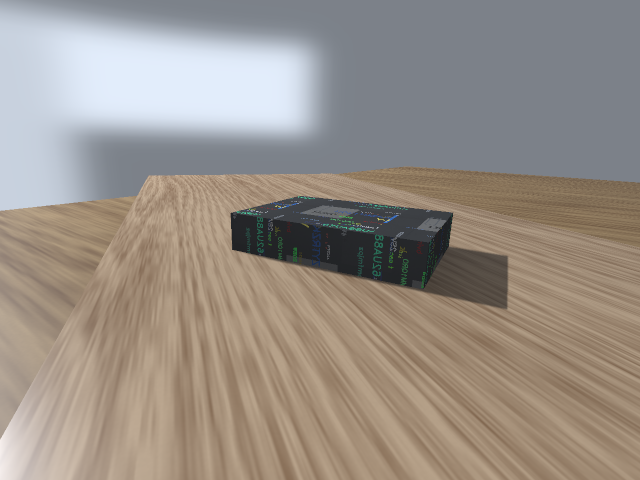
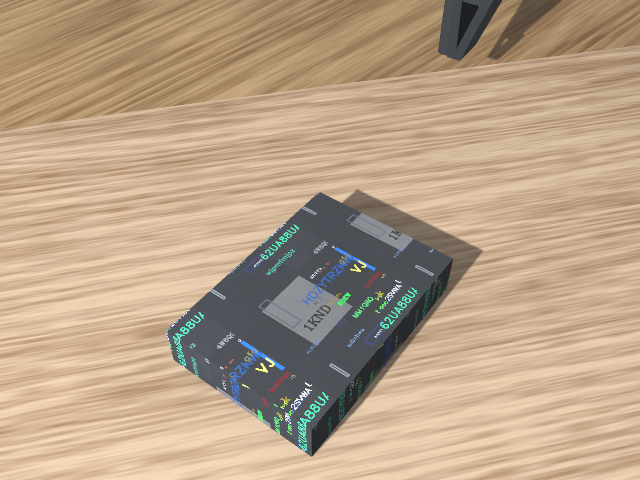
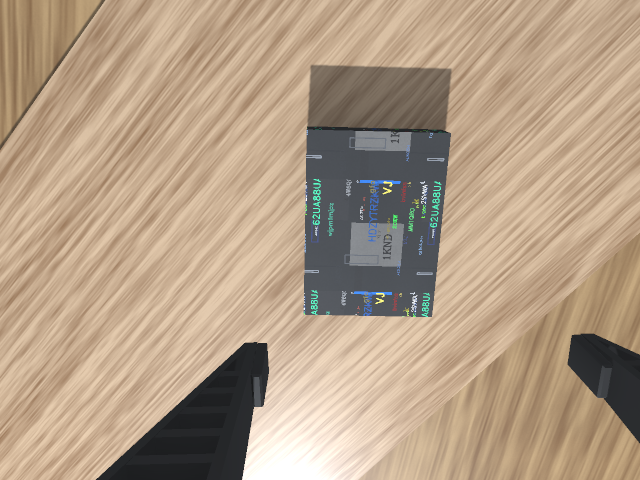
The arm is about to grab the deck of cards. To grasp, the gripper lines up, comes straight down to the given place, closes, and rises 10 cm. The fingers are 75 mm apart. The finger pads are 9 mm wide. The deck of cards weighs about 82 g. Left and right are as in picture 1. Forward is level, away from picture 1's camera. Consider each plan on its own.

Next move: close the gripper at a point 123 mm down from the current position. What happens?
It's held firmly, and lifts cleanly.

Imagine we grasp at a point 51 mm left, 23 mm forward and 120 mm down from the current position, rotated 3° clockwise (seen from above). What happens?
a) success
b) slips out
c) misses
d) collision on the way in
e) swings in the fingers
c

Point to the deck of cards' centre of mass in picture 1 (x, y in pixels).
[346, 230]

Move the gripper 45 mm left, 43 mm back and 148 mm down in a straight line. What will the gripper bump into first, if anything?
The deck of cards

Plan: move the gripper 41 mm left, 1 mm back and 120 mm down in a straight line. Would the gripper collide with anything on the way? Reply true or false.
true

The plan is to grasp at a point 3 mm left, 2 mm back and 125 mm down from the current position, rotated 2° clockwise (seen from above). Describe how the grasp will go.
It's held firmly, and lifts cleanly.

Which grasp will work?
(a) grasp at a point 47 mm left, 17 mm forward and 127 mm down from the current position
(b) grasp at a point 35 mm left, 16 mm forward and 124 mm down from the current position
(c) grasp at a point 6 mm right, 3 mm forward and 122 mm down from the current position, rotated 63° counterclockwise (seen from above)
(b)

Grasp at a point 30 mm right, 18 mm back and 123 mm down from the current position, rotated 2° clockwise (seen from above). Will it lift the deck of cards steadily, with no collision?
Yes.

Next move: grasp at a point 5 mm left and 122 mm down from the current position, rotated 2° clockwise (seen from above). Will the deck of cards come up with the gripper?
Yes.

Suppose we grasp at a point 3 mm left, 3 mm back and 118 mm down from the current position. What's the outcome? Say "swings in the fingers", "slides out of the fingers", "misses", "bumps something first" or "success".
success
